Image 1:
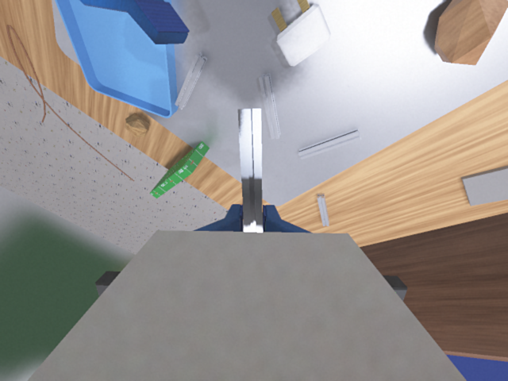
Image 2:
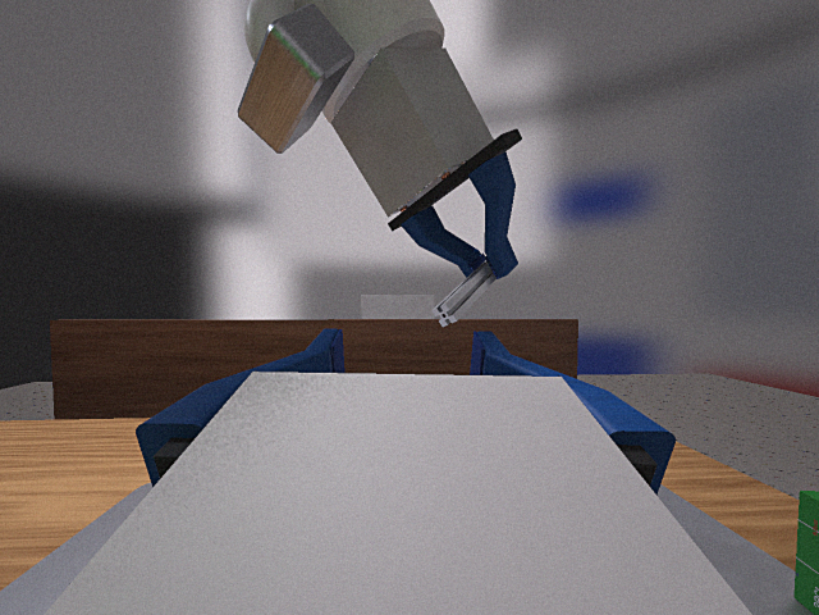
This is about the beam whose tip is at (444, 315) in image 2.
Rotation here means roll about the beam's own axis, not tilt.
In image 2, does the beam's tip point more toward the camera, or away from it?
toward
